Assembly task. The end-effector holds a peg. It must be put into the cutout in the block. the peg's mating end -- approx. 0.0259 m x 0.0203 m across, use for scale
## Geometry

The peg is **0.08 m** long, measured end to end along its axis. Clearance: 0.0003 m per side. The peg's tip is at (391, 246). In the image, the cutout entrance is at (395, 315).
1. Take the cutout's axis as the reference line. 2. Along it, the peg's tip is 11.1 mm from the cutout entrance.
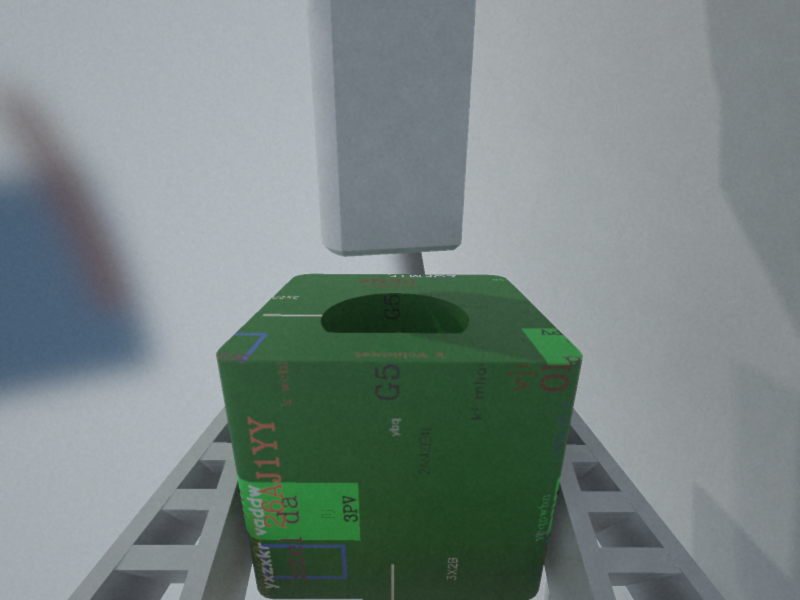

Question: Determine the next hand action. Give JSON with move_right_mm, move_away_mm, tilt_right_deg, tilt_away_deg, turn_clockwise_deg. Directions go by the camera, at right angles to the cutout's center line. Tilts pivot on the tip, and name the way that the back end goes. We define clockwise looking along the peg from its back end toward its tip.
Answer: {"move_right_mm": 0.6, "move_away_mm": -7.1, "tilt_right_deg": 0, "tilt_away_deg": 0, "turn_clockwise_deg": 18}
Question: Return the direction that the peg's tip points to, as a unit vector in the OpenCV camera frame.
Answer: [-0.01, 0.95, 0.33]
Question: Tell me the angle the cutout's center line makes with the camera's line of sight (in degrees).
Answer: 69 deg
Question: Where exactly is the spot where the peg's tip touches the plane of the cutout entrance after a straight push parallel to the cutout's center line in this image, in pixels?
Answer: (391, 302)
